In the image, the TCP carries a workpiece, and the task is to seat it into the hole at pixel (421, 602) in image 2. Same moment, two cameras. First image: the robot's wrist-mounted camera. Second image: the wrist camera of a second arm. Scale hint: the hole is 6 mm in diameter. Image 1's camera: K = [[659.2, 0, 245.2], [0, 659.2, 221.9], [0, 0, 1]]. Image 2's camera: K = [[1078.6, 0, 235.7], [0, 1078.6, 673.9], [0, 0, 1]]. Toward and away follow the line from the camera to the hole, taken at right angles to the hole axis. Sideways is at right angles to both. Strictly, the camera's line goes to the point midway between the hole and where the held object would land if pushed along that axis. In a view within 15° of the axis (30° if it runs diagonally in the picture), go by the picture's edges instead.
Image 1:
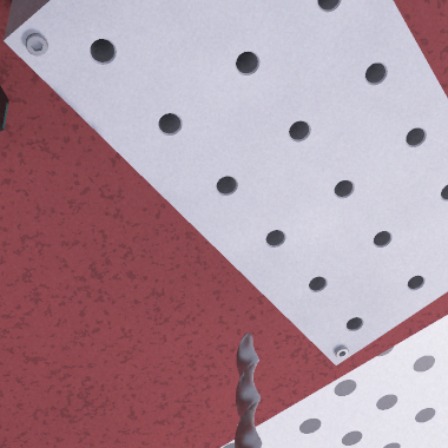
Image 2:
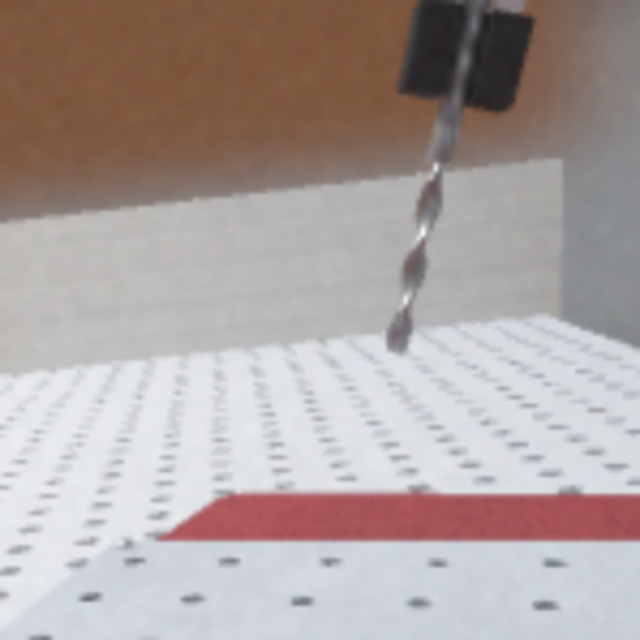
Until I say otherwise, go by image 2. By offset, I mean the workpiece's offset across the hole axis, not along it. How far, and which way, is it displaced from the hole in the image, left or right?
3.7 mm left
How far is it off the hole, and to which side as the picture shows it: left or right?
3.7 mm to the left
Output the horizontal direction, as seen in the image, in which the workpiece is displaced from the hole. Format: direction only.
left
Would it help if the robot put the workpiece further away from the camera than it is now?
No
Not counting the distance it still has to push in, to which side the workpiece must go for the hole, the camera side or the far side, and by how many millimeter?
To the camera side, 42.0 mm.
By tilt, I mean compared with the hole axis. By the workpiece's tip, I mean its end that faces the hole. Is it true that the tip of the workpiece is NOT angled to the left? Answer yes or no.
no
